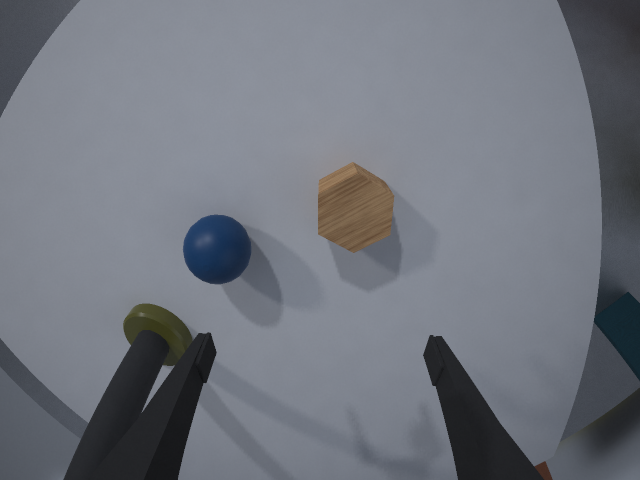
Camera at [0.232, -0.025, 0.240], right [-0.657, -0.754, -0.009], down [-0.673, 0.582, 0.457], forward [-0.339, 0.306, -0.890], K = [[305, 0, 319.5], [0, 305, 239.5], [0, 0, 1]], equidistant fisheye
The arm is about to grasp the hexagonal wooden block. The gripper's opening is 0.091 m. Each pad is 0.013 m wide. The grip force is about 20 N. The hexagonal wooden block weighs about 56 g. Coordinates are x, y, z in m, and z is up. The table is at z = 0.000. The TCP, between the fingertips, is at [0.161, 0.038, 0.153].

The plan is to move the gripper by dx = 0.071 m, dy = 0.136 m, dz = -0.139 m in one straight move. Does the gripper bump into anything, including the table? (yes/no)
yes

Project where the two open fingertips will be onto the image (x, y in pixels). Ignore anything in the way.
[126, 251] and [206, 254]

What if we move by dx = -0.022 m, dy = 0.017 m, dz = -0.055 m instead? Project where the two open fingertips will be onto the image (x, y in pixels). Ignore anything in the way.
[249, 310] and [396, 312]

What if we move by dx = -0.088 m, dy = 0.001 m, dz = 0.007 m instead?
[341, 433] and [488, 416]

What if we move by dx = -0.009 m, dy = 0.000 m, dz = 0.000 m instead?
[230, 354] and [435, 354]

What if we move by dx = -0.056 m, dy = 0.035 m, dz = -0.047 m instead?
[268, 359] and [402, 359]

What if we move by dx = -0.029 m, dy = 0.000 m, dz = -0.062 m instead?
[278, 296] and [421, 296]

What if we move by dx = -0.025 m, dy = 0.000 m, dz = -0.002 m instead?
[257, 368] and [447, 365]

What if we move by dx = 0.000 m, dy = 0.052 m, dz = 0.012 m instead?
[154, 395] and [333, 413]

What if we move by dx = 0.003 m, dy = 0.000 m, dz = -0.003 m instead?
[211, 333] and [421, 337]
